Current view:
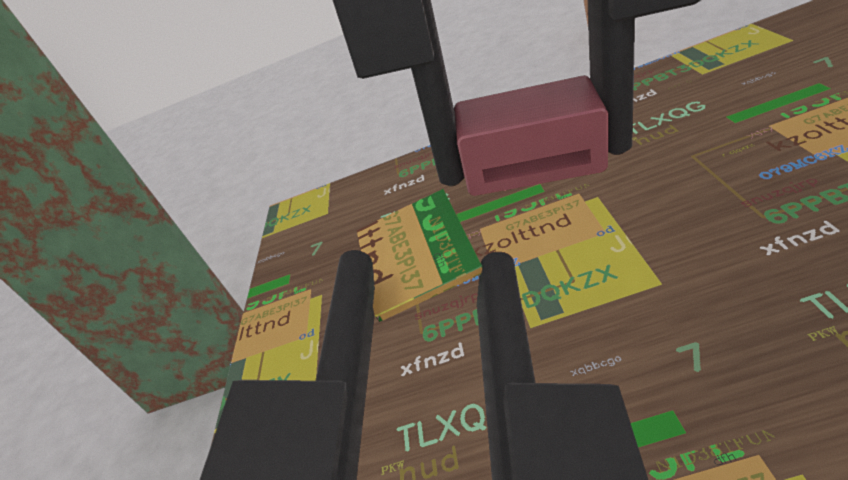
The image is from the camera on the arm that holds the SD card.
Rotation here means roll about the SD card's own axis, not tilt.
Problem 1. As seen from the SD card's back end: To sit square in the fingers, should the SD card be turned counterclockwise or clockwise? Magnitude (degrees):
23° clockwise
